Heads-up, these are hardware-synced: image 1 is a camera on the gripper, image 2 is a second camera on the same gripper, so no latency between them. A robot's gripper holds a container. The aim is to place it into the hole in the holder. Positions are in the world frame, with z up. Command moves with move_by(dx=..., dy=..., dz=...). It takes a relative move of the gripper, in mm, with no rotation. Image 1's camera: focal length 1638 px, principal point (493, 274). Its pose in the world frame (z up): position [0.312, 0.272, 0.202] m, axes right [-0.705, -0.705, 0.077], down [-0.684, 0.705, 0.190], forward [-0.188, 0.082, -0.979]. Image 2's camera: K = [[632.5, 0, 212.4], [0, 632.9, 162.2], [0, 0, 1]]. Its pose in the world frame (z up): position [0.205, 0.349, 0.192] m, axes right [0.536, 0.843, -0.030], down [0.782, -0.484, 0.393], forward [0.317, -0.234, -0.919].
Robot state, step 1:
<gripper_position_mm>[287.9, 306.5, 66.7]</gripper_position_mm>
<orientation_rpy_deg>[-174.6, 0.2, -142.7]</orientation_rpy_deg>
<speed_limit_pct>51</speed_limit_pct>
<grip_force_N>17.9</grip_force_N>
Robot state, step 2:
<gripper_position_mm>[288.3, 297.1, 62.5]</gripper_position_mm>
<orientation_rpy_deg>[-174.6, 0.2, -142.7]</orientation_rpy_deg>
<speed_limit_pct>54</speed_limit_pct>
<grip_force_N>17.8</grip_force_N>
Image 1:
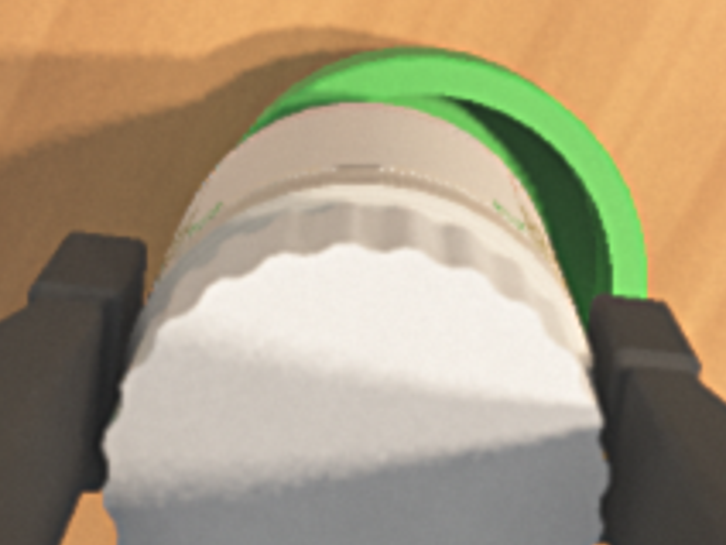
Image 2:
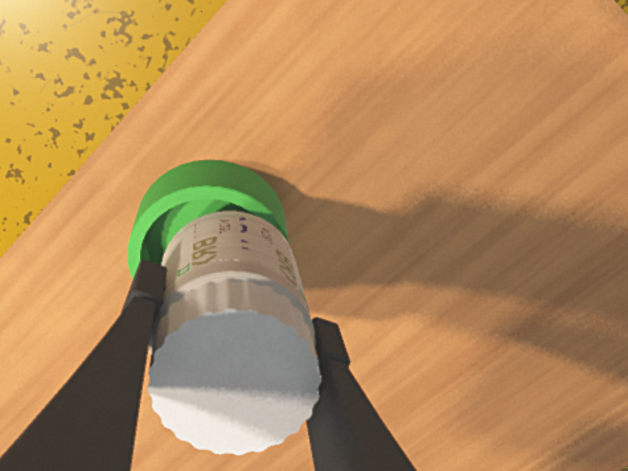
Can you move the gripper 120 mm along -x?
move_by(dx=-120.0, dy=0.0, dz=0.0)
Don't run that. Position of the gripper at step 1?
[287.9, 306.5, 66.7]
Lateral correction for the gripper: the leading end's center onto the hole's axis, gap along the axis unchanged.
move_by(dx=-4.7, dy=-3.8, dz=0.0)
